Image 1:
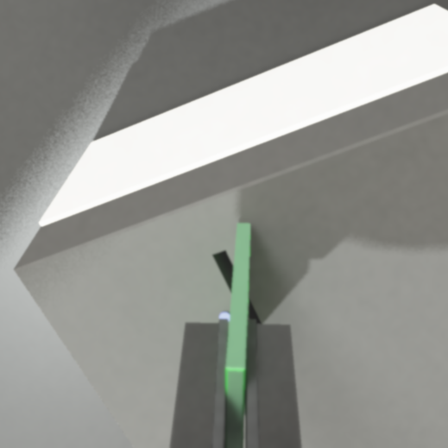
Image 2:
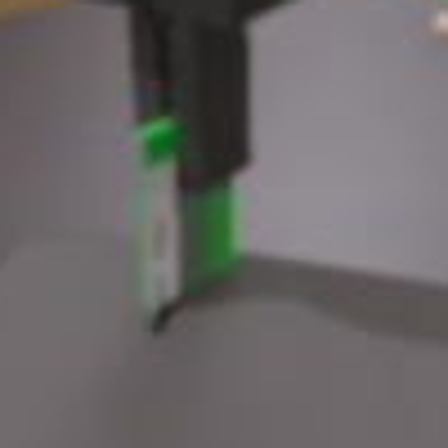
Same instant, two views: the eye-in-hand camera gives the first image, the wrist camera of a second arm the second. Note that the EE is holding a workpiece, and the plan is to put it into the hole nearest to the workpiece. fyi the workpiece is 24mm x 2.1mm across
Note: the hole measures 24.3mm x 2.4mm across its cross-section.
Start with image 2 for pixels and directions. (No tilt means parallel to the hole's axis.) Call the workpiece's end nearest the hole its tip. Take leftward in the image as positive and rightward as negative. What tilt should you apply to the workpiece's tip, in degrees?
2°
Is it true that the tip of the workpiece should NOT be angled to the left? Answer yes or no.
no
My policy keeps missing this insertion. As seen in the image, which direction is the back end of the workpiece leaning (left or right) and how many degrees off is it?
Left, 2 degrees
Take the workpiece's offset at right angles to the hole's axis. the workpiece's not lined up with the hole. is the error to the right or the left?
to the right
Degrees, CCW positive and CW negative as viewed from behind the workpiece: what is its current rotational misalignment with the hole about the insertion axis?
-23°
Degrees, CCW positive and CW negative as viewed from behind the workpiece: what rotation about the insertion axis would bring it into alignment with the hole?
23°
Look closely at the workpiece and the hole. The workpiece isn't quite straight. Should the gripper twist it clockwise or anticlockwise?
anticlockwise
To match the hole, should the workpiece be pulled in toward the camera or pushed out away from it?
Pulled in
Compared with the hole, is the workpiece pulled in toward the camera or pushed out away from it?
Pushed out
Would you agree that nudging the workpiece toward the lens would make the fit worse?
No
